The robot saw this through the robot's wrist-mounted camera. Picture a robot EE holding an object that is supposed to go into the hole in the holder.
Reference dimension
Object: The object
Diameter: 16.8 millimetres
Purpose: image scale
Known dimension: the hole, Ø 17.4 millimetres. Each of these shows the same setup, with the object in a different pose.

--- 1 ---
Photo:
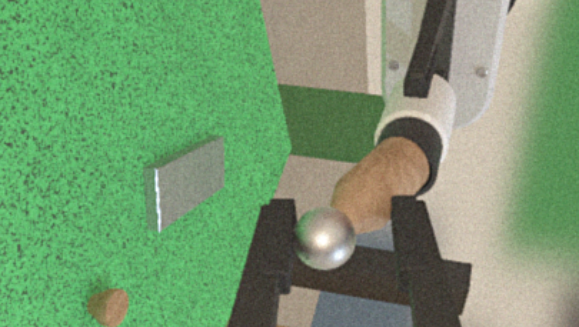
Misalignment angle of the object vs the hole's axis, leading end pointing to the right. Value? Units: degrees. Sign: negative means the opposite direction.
19

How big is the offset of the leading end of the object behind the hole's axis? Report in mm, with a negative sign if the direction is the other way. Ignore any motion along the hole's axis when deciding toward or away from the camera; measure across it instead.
-4.5
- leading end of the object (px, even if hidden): [403, 163]
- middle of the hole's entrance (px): [402, 170]
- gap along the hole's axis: 2.8 mm

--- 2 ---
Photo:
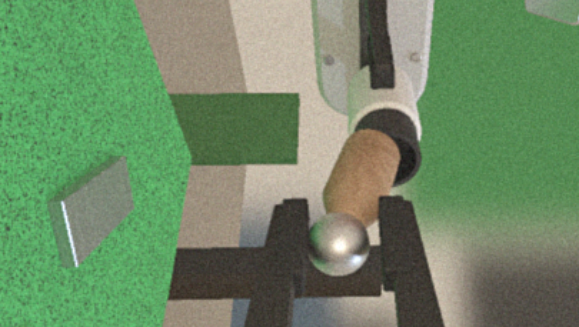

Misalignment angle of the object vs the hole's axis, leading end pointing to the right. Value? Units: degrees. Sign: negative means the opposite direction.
14

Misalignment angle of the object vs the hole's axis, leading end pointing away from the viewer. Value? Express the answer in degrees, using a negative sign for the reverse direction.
2

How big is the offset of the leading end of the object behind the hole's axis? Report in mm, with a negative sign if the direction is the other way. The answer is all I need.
-5.8
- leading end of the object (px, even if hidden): [371, 154]
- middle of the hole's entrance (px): [387, 161]
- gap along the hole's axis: 3.9 mm

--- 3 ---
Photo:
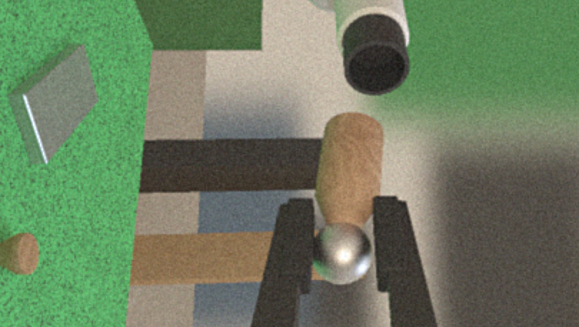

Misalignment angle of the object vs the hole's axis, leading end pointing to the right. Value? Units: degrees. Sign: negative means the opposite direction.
8

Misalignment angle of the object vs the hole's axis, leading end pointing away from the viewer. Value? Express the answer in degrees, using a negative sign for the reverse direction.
-3

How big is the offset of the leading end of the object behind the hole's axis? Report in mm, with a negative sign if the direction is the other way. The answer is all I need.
0.4
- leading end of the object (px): [354, 132]
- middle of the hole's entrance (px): [376, 69]
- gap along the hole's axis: 26.0 mm

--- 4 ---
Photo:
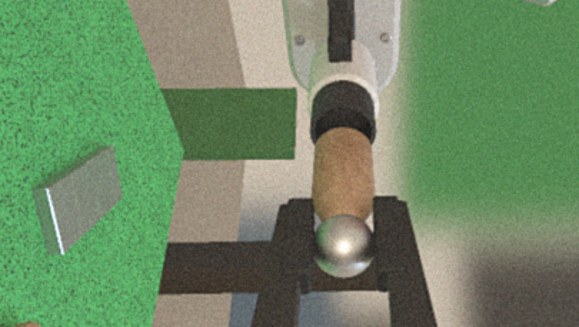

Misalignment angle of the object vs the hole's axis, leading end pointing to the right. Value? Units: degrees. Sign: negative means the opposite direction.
0

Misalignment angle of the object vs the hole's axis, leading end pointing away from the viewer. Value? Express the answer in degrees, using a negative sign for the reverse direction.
0

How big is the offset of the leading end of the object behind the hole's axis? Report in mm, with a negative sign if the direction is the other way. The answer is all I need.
0.0
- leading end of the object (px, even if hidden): [343, 151]
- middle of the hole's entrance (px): [343, 132]
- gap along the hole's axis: 10.5 mm

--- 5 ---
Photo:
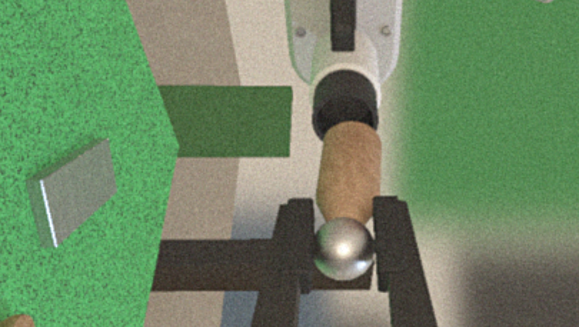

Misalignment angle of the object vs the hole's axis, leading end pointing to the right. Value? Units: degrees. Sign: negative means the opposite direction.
4

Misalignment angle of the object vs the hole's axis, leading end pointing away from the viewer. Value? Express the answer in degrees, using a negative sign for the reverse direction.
-5

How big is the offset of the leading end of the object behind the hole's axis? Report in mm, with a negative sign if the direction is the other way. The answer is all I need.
0.3
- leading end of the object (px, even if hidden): [352, 144]
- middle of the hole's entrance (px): [345, 121]
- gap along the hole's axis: 12.1 mm

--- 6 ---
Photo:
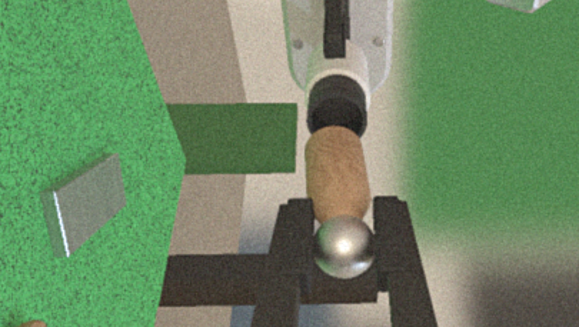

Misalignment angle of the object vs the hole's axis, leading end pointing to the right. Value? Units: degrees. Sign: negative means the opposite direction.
-4

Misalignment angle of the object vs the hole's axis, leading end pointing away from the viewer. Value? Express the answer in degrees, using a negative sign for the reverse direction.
-3

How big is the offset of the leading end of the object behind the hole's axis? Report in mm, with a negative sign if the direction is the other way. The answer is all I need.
-5.0
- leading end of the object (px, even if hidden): [333, 150]
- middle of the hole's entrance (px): [336, 121]
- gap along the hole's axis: 25.7 mm

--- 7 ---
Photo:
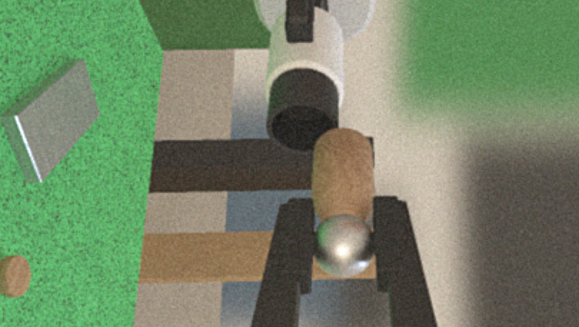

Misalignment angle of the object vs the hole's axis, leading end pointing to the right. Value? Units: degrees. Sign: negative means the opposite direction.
1

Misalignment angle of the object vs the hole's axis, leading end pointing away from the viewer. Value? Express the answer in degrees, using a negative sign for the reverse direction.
12

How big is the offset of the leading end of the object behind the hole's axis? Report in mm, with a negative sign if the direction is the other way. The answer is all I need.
6.8
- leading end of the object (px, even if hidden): [343, 151]
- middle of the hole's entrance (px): [302, 129]
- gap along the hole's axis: 1.8 mm

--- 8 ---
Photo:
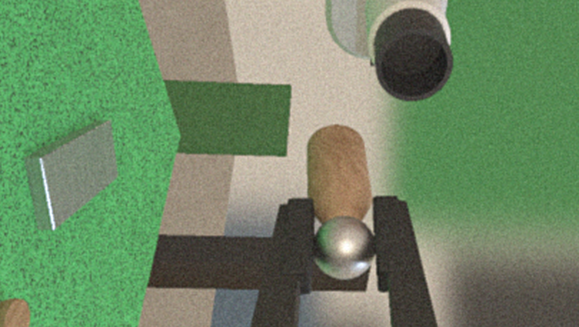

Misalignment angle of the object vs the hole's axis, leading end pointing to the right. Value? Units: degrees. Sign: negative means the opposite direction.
-3

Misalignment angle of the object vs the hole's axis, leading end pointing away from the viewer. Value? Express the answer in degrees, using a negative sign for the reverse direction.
-4

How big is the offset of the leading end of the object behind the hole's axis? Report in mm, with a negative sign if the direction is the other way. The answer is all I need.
21.4
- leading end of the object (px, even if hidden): [335, 148]
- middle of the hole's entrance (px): [414, 66]
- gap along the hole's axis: 2.6 mm
